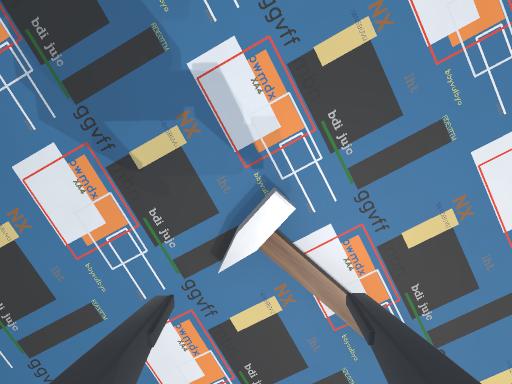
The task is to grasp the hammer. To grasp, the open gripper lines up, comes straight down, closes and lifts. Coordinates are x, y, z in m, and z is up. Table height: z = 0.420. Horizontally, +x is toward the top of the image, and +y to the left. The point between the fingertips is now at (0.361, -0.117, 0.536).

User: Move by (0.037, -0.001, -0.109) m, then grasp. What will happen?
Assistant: It slips out as the fingers close.

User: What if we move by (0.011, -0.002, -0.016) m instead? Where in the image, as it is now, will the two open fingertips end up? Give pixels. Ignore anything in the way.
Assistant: (185, 266) and (341, 264)

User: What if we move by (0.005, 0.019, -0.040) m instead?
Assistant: (164, 259) and (298, 257)

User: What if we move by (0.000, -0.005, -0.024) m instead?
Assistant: (195, 278) and (342, 276)

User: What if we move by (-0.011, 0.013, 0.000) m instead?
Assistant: (151, 319) and (320, 317)

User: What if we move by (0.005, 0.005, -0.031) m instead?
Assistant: (181, 266) and (323, 264)

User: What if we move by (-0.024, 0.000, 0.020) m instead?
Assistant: (164, 372) and (356, 370)

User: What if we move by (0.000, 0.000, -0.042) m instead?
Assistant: (192, 265) and (326, 264)

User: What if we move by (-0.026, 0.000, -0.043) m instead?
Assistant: (194, 300) and (324, 298)
